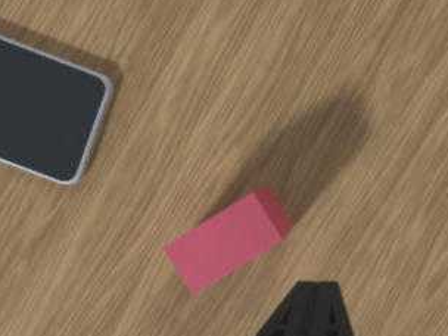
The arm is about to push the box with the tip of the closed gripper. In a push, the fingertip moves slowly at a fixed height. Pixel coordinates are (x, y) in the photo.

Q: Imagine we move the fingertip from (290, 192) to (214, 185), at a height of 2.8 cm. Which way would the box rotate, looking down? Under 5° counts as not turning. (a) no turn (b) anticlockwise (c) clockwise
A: b
